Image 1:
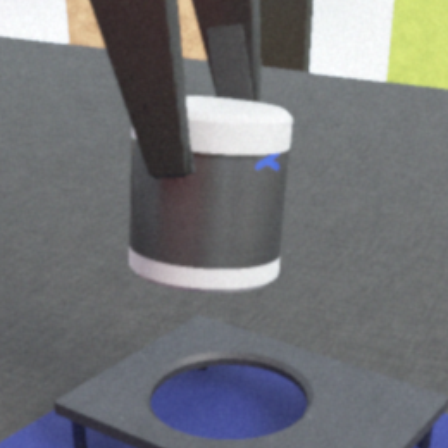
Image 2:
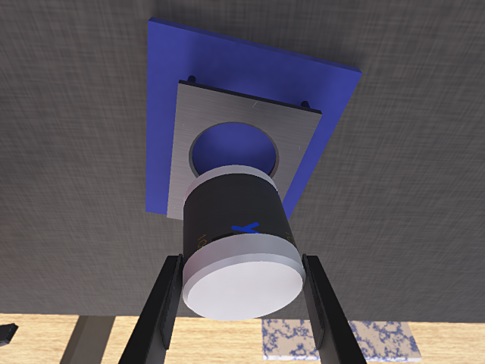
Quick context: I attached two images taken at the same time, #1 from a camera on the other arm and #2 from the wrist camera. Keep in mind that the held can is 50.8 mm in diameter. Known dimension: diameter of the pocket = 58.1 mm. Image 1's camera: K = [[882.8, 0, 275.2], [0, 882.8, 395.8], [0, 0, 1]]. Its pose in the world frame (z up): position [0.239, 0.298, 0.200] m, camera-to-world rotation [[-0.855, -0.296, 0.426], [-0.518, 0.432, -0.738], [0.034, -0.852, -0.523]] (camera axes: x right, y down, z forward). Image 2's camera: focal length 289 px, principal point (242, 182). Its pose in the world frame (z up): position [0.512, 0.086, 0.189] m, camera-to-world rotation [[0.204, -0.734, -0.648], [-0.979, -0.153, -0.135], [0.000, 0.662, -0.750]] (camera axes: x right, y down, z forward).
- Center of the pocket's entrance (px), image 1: (229, 392)
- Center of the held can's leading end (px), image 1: (204, 272)
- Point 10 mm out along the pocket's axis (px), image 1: (229, 368)
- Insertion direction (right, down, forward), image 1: [-0.03, 0.85, 0.52]
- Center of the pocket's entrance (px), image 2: (234, 161)
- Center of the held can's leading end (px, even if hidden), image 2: (231, 199)
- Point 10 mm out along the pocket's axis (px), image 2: (233, 171)
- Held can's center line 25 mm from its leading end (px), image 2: (236, 236)
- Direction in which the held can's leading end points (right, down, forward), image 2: [-0.14, -0.66, 0.74]
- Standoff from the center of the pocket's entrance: 46.2 mm
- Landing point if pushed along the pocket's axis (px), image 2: (233, 150)
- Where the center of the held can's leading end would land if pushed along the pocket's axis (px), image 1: (205, 387)

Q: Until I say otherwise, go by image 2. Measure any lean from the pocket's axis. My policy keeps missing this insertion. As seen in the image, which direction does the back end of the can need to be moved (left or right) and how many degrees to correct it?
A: Left, 8 degrees

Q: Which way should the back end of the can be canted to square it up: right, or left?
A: It should be canted left.

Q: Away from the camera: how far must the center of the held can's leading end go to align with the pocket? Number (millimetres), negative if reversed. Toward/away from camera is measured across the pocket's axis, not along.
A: 9.5

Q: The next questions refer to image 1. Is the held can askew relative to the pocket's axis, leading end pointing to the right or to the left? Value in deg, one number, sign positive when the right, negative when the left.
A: -3

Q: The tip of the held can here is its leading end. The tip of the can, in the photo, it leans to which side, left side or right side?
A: left
